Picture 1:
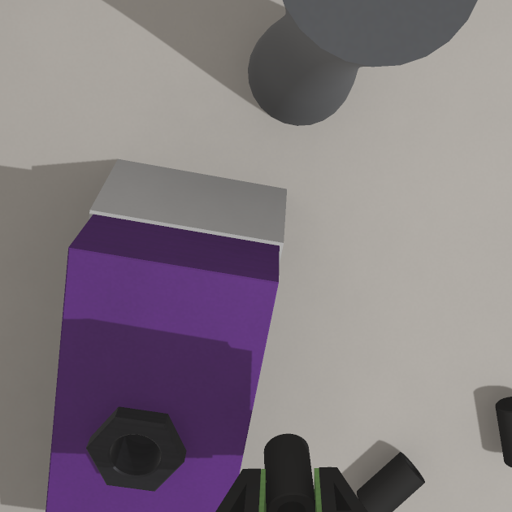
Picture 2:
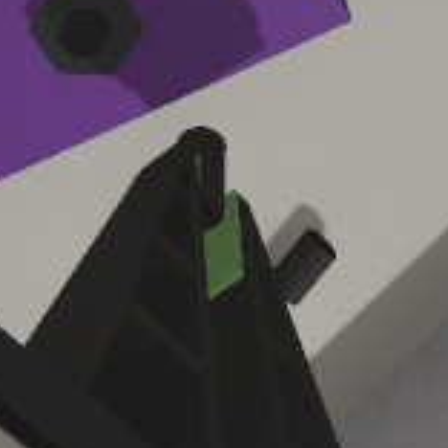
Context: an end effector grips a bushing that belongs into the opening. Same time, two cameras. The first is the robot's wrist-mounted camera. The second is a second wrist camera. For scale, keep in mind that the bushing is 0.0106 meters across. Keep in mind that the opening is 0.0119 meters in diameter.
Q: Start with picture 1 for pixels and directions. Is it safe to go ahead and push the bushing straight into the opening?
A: Not yet. Tilt the bushing's back end 4° to the left and 3° nearer to the camera, pivoting on its tip. Move the bushing 34.7 mm to the left and 7.1 mm further from the camera. Then guide it straight in.
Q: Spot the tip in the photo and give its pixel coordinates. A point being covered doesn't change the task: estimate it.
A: [286, 451]
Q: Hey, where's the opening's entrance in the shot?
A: [135, 456]
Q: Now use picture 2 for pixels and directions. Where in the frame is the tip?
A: [201, 145]
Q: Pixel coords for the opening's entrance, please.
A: [83, 33]
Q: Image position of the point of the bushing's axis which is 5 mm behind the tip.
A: [200, 164]
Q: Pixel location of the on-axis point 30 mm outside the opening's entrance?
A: [49, 130]
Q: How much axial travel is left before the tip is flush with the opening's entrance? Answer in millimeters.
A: 0.6 mm
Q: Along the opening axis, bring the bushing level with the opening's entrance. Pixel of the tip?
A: [201, 143]
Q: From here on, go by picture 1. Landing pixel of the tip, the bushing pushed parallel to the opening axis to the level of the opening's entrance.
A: [286, 449]
